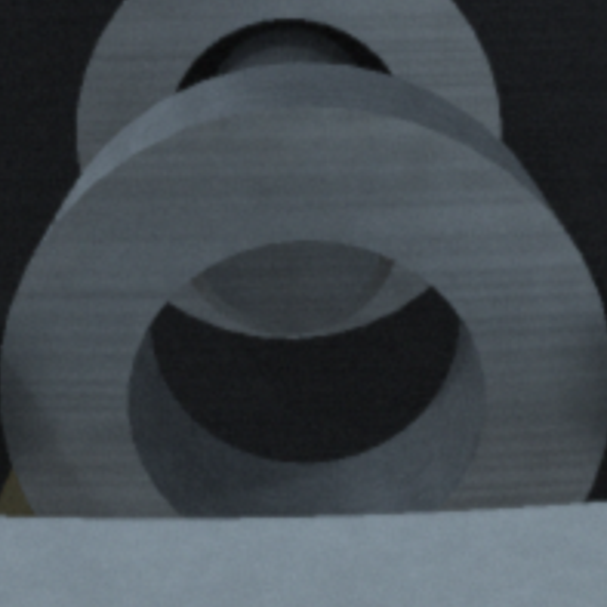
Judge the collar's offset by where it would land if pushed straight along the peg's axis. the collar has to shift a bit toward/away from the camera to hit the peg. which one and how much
toward, 10.1 mm
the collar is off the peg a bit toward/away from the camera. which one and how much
away, 10.1 mm
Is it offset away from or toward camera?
Away
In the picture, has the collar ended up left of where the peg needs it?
No
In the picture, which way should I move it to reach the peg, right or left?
left
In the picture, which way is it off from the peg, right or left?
right
